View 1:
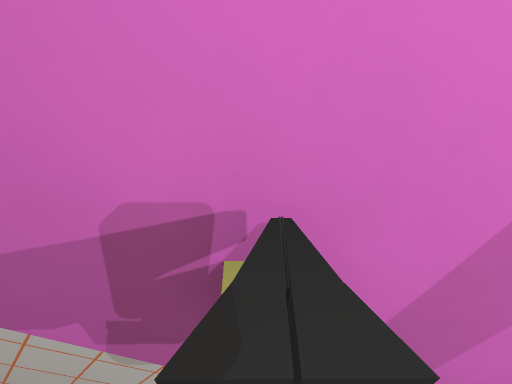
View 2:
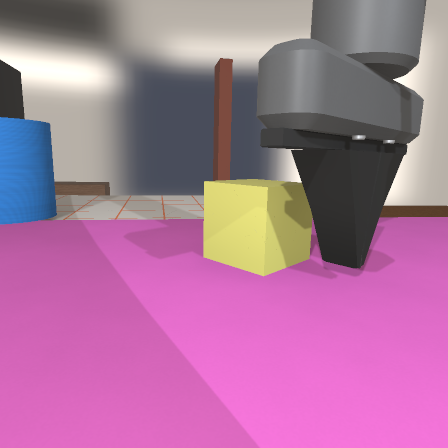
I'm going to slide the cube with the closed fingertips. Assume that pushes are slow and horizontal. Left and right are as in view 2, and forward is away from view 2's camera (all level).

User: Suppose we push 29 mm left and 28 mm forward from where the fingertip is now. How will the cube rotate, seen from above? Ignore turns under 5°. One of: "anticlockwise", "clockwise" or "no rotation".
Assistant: no rotation
